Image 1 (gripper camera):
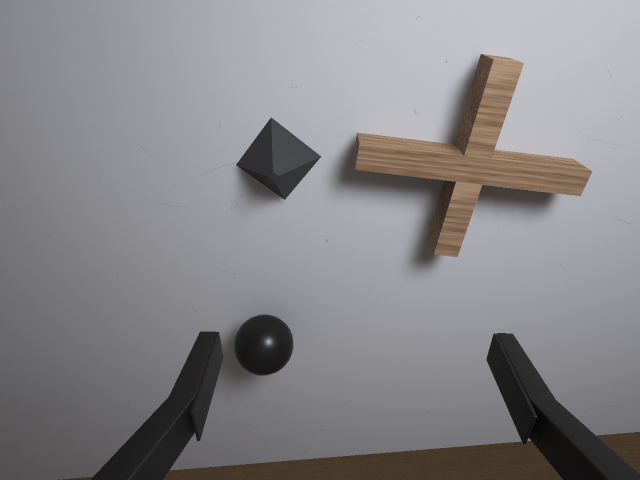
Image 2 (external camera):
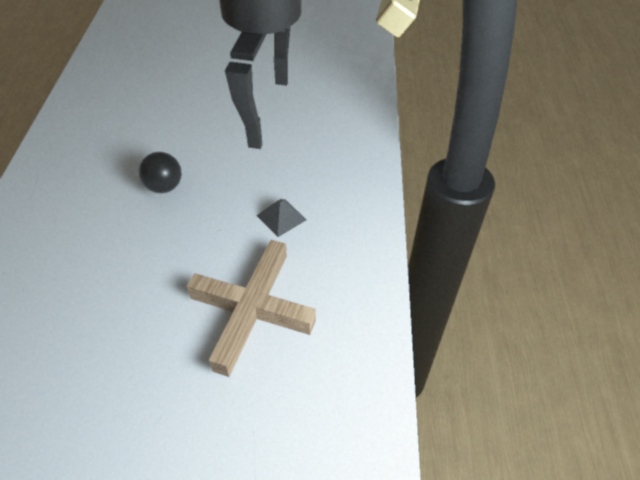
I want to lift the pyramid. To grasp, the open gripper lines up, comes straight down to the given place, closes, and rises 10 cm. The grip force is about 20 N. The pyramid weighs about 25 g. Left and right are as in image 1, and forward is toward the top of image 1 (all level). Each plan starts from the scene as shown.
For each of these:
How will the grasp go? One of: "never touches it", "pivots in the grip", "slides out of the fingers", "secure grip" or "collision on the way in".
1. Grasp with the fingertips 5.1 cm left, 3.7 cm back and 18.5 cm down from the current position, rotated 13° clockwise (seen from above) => never touches it
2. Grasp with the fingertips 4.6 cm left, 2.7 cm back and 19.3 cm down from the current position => slides out of the fingers
